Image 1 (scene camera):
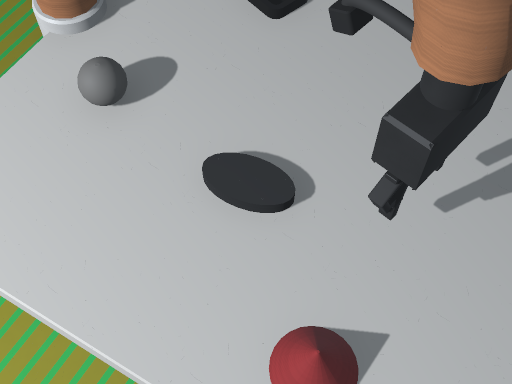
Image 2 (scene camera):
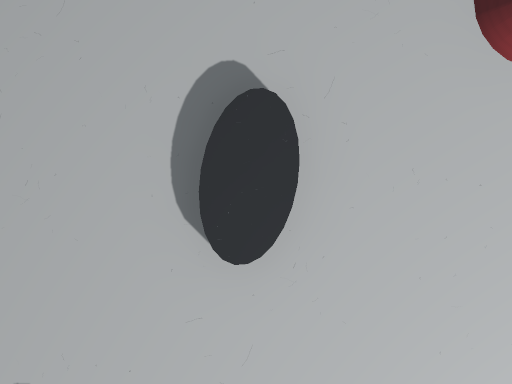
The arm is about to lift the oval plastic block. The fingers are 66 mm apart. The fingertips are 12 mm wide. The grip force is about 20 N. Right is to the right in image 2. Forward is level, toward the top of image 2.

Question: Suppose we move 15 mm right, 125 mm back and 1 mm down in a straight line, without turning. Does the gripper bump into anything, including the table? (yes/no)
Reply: no
